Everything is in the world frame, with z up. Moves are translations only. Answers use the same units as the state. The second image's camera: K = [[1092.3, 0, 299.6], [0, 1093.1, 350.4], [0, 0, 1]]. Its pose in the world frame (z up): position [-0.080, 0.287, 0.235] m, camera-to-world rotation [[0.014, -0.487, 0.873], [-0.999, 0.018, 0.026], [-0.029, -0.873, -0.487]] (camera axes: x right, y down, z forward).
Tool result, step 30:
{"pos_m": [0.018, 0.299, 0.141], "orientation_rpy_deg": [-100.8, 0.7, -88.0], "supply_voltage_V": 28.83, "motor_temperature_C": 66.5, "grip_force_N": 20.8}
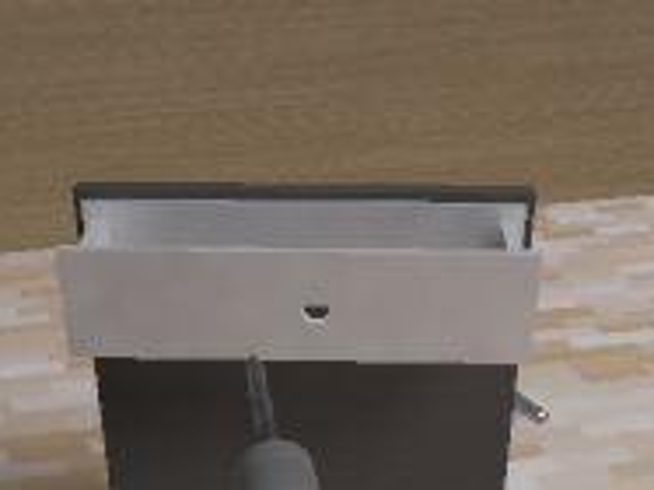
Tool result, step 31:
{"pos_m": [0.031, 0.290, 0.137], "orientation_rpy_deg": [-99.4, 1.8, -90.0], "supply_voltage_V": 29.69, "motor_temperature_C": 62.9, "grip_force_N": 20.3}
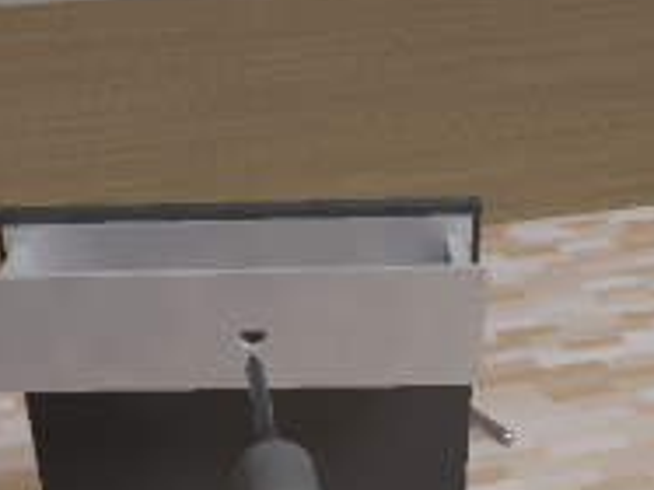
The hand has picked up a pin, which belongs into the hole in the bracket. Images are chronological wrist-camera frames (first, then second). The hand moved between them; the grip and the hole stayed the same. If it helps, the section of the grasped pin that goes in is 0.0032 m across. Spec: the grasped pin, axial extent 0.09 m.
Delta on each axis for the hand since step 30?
[0.013, -0.009, -0.004]
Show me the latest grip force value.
20.3 N
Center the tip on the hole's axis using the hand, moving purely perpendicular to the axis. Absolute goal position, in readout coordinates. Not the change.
[0.031, 0.290, 0.138]
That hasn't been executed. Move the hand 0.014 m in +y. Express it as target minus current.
[0.000, 0.014, 0.000]
